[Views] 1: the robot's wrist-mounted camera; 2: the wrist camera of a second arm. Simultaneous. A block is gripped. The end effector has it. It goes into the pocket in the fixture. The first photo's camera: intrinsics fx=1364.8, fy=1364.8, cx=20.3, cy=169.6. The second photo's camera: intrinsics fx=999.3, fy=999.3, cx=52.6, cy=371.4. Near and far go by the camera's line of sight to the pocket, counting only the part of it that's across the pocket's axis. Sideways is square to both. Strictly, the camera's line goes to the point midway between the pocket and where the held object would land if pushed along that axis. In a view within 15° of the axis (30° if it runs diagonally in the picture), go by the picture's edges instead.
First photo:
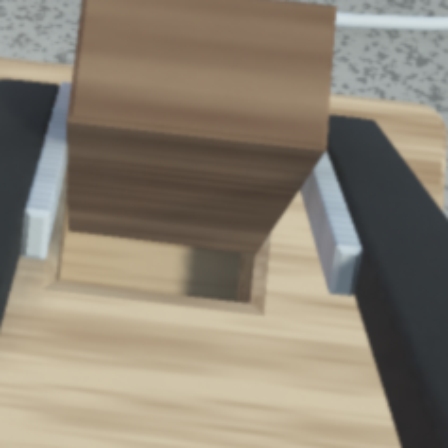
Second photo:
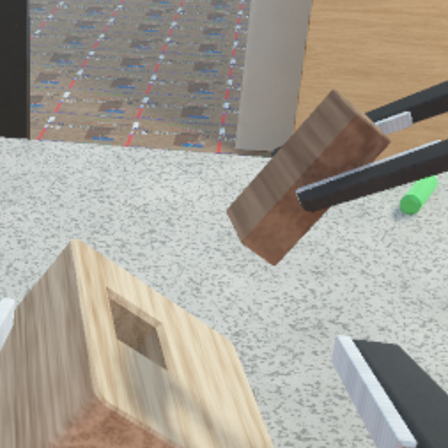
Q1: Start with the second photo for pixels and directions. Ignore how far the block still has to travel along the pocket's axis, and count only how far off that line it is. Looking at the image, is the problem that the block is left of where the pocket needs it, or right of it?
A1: It's right of it.
